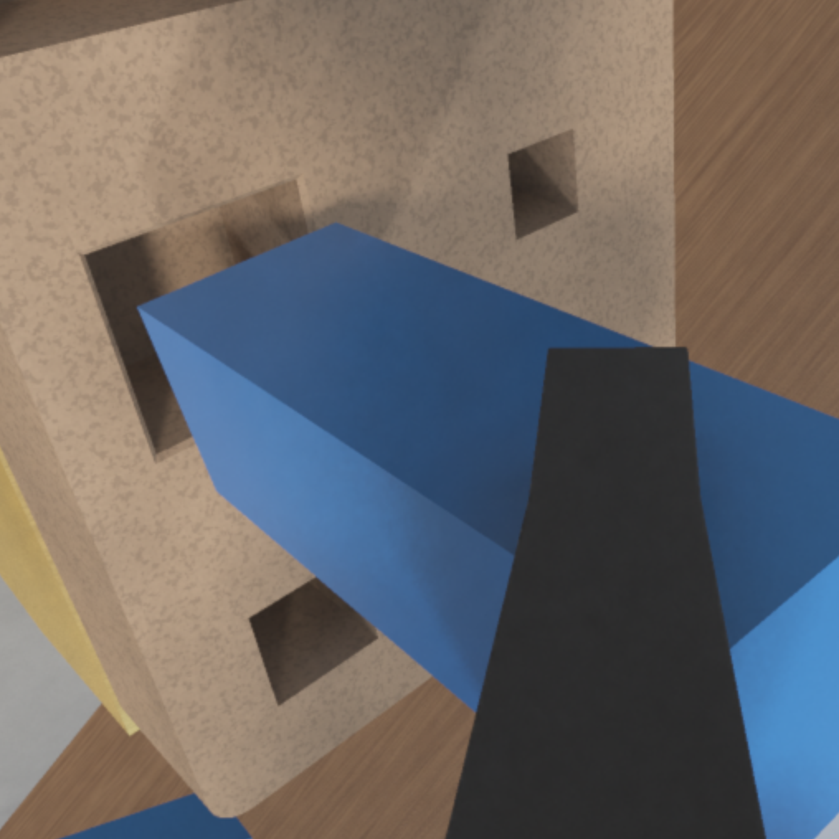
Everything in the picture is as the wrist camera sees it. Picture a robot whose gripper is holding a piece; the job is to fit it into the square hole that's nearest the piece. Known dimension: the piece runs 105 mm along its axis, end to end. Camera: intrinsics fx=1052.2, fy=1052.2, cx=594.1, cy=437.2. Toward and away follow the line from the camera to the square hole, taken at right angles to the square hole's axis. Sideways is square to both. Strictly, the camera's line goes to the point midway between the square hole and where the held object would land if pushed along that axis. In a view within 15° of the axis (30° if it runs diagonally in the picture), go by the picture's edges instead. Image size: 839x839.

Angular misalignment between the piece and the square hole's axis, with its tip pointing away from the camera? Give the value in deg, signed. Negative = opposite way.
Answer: 6
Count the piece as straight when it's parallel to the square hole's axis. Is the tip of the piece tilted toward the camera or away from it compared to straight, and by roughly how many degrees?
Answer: Away from the camera, 6°
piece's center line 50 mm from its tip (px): (466,472)
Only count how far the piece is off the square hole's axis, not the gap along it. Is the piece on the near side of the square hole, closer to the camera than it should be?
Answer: Yes
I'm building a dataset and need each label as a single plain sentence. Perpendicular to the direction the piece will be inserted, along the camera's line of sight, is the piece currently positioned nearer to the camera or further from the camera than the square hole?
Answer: It is positioned nearer to the camera.
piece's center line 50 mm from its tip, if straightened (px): (489,487)
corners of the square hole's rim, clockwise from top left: (87,256), (299,180), (341,367), (159,456)
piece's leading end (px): (275,357)
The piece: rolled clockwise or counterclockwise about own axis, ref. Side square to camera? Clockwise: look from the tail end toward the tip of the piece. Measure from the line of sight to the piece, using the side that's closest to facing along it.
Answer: clockwise
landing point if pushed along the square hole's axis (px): (213,319)
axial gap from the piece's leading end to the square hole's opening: 19.1 mm
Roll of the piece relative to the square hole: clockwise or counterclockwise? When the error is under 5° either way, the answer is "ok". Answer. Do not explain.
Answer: ok
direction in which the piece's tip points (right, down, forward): [-0.67, -0.33, 0.66]
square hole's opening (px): (229,318)
